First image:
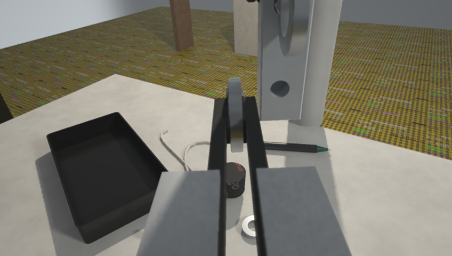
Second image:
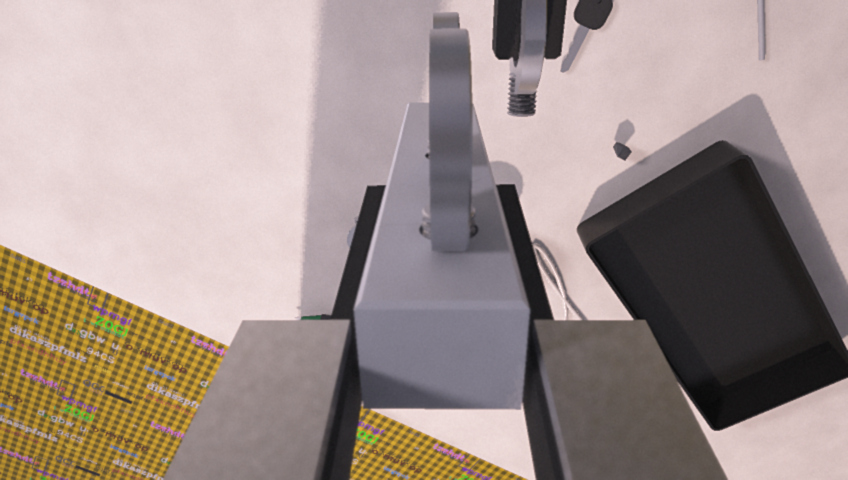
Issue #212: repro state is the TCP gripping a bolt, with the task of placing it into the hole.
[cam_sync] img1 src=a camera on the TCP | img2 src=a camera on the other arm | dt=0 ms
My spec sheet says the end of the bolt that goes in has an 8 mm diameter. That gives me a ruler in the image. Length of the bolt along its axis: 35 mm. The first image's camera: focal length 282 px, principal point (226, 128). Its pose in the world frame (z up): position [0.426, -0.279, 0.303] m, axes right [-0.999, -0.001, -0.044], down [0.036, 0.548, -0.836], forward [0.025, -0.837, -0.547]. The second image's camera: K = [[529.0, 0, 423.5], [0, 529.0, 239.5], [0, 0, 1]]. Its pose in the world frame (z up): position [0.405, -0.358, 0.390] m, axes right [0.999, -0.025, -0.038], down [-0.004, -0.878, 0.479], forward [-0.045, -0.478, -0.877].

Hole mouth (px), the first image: (279, 89)
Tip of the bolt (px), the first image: (234, 91)
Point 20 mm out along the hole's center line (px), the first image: (287, 112)
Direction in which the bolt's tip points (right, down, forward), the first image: [0.00, -0.58, 0.81]
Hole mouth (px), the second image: (444, 115)
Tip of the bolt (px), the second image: (521, 113)
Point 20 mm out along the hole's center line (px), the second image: (444, 37)
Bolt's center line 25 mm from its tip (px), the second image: (527, 14)
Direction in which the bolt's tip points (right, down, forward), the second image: [0.02, 0.90, 0.44]
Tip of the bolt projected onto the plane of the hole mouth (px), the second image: (521, 114)
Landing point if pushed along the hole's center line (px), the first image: (234, 90)
